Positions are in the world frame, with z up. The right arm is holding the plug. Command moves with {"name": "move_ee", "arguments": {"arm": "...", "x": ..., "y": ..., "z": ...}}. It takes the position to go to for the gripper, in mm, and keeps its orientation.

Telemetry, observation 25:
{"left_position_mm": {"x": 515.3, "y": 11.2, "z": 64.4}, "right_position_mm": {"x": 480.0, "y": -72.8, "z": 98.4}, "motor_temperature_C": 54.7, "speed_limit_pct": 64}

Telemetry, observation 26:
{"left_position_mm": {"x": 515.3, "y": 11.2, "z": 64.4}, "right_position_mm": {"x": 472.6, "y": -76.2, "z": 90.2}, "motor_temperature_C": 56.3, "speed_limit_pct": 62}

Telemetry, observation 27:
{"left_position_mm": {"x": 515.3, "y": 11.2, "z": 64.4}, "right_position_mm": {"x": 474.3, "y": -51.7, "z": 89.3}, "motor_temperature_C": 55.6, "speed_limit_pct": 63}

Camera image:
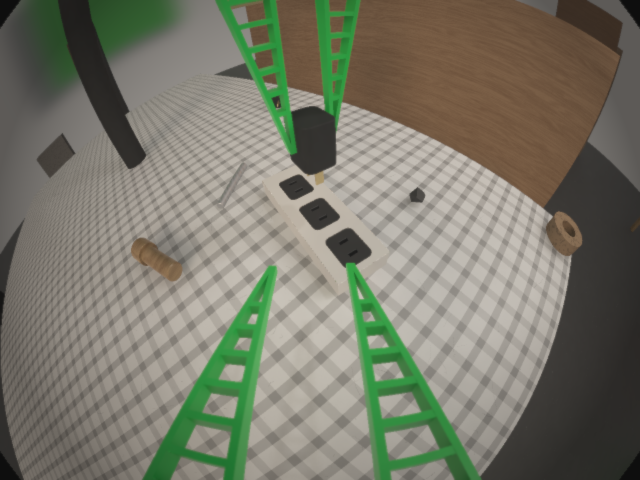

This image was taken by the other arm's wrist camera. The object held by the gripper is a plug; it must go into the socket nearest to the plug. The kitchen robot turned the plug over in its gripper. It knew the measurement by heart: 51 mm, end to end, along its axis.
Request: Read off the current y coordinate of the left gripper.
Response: 11.2
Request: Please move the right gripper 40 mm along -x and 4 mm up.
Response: {"name": "move_ee", "arguments": {"arm": "right", "x": 434.3, "y": -51.7, "z": 93.3}}
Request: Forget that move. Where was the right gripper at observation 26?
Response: {"x": 472.6, "y": -76.2, "z": 90.2}
